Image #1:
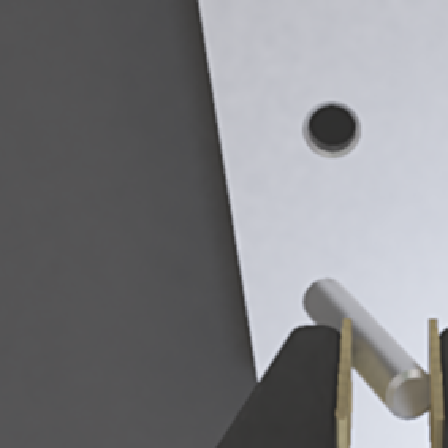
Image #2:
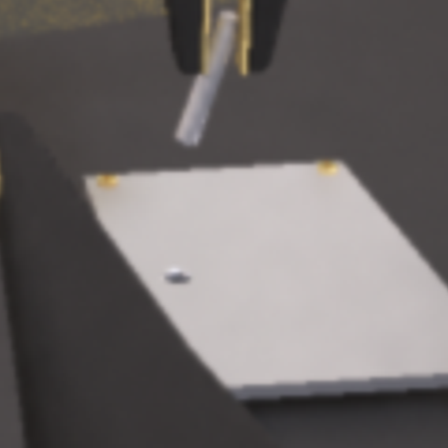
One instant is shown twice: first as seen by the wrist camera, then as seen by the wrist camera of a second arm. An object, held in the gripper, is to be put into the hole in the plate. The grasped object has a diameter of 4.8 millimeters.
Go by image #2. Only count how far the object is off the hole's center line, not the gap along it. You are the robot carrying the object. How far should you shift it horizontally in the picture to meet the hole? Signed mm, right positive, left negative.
-1 mm
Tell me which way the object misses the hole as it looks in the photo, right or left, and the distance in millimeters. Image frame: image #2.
Right, 1 millimeter
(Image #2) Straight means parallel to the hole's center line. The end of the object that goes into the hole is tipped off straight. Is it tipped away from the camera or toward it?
toward
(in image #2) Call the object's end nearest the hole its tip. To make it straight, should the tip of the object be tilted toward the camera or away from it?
The tip should be tilted 5.7° away from the camera.
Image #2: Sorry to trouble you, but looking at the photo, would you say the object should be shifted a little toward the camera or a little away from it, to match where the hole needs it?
away
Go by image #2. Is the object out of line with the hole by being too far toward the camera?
Yes
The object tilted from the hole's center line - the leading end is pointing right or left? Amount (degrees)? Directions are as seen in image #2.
left, 17.4°
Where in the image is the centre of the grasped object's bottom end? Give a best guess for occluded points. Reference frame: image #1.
[323, 298]
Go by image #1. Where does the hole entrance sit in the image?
[331, 130]
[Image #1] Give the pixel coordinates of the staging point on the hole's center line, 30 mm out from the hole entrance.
[323, 214]
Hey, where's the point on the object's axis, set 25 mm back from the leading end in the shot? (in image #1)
[400, 383]
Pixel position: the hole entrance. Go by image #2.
[177, 276]
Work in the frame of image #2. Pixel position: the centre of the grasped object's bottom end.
[185, 140]
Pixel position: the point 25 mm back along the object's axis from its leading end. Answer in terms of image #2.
[226, 31]
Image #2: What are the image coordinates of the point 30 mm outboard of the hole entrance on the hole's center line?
[181, 157]
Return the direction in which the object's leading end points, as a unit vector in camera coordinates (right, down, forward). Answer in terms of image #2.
[-0.26, 0.89, 0.37]
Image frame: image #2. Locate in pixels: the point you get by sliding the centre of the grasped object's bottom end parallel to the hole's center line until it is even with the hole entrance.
[181, 290]
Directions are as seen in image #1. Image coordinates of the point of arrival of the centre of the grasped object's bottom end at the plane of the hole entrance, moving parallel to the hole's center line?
[333, 183]
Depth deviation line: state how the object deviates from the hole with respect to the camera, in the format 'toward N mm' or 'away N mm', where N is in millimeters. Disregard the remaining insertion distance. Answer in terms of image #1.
away 7 mm
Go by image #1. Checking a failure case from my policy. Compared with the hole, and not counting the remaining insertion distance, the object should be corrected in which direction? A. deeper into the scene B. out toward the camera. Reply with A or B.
B
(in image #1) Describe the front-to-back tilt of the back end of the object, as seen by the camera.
Leaning toward the camera
